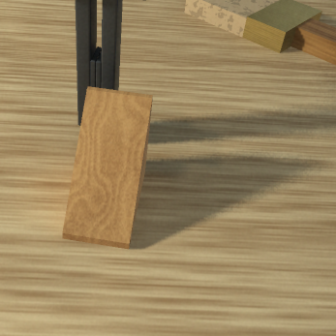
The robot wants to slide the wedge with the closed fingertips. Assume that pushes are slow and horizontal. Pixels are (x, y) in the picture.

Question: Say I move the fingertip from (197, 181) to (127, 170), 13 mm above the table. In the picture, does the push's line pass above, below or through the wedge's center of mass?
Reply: Through it

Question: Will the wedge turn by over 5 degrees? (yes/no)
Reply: no
